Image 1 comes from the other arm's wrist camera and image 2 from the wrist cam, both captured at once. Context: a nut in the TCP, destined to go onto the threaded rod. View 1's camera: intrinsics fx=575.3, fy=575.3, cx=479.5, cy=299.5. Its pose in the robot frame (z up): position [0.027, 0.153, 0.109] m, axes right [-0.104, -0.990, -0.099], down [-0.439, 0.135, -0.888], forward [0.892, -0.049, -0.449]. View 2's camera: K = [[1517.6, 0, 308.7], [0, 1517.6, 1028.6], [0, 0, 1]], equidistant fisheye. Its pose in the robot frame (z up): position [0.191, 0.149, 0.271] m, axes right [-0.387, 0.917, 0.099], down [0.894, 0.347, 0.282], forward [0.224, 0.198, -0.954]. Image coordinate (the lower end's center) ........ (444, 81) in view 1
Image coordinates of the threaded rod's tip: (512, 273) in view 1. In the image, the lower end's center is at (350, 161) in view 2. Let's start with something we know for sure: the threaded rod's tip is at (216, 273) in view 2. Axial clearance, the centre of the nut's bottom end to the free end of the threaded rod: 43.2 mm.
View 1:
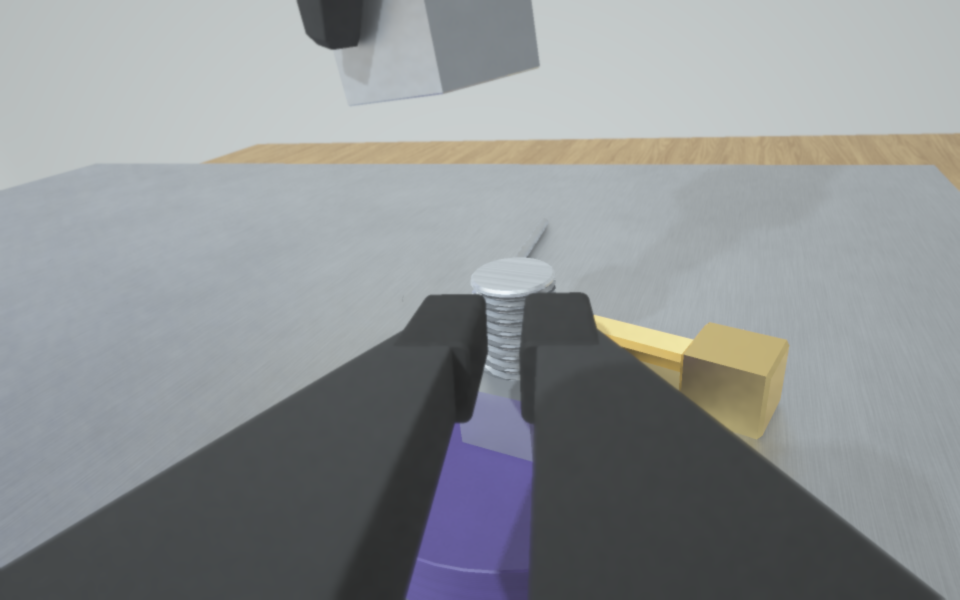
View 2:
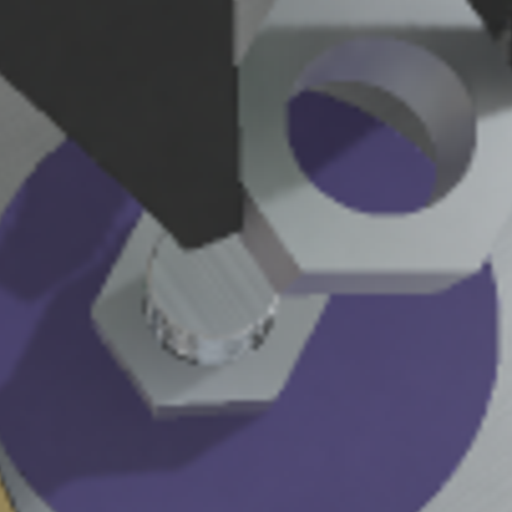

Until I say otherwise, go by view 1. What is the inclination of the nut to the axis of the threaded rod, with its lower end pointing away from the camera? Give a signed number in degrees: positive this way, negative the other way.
0
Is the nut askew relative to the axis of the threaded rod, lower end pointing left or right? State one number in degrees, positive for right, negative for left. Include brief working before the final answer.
Lower end at (444, 81)
10 mm back along its center line: (431, 20)
If it were straight, that would be at (436, 19)
The difference has a component of 4.9 px left
At about 5.87 px/mm, that's 4.9 / 5.87 = 0.8 mm
Its top leans asin(0.8 / 10) = 5° that way, so its lower end points right
Answer: 5
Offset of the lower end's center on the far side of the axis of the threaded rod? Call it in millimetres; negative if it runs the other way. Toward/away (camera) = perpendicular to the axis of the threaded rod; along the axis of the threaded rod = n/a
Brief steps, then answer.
View 1: lower end at (444, 81), threaded rod at (512, 273)
View 2: lower end at (350, 161), threaded rod at (216, 273)
Let g be the gap along the axis, d the offset away from view 1's camera, and s the offset to the right in view 1
s ≈ -9.7 mm
In view 1 it looks 34.9 mm out along the axis: 0.91 g + 0.41 d + 0.02 s = 34.9
In view 2 it looks 16.0 mm out along the axis: 0.21 g - 0.93 d + 0.29 s = 16.0
Solving: g = 43.3 mm, d = -10.5 mm
Answer: -10.5
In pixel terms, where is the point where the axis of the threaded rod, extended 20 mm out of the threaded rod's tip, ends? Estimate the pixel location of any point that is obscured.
(505, 187)
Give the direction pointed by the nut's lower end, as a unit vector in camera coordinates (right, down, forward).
[0.18, 0.88, 0.44]
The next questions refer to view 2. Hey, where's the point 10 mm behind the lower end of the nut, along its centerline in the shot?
(368, 140)
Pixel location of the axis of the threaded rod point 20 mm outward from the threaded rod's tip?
(222, 242)
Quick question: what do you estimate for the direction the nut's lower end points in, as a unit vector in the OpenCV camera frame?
[-0.17, -0.32, 0.93]
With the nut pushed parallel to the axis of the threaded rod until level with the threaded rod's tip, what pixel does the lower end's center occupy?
(311, 243)
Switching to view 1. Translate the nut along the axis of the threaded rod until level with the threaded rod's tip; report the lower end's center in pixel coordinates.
(470, 297)
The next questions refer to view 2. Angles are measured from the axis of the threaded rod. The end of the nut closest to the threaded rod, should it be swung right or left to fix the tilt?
It should be swung right.
